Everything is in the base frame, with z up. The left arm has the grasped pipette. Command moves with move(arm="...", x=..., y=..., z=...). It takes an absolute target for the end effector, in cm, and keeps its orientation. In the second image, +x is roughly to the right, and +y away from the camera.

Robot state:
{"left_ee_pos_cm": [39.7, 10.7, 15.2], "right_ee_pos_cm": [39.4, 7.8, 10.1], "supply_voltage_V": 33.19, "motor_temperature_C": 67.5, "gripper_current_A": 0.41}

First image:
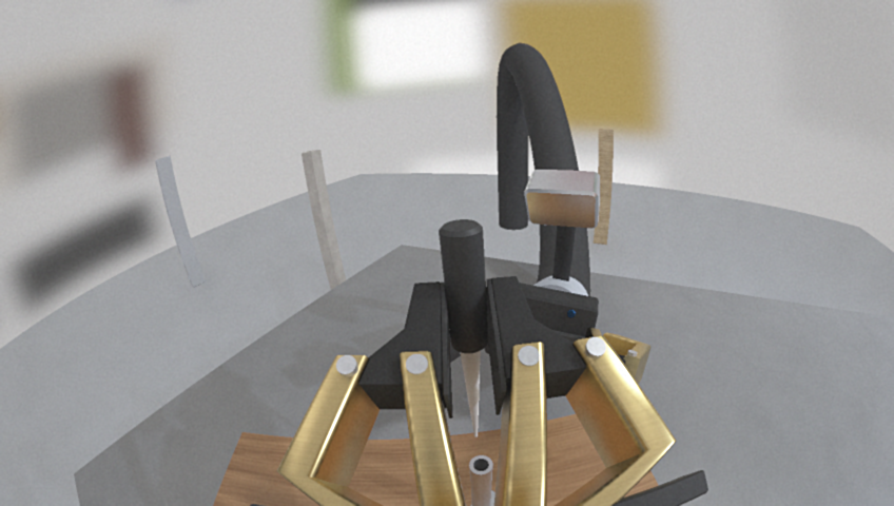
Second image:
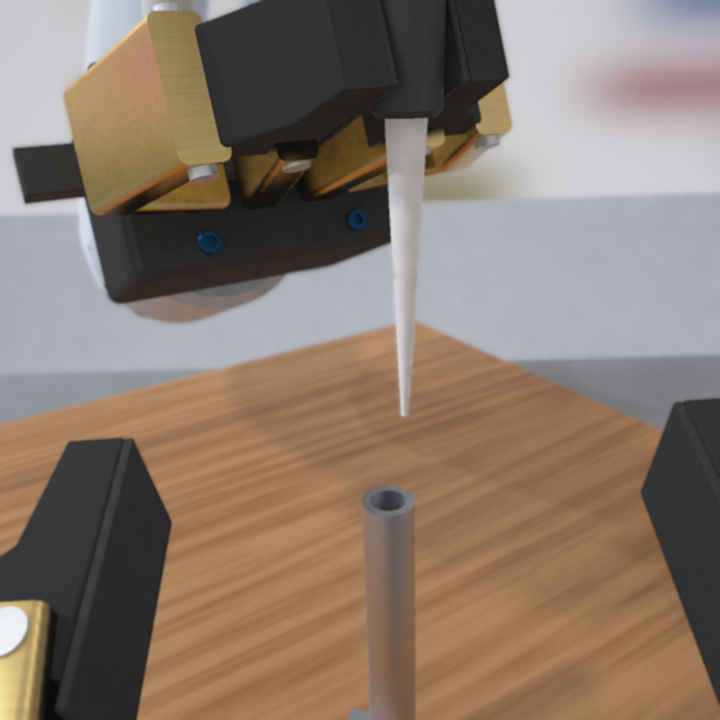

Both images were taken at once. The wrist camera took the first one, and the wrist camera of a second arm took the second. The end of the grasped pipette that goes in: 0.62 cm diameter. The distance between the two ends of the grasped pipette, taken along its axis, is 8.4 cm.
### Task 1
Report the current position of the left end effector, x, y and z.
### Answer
[39.7, 10.7, 15.2]

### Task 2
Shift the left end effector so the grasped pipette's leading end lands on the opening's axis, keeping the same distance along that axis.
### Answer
move(arm="left", x=39.4, y=10.9, z=15.2)

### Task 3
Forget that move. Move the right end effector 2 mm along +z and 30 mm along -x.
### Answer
move(arm="right", x=36.4, y=7.8, z=10.3)
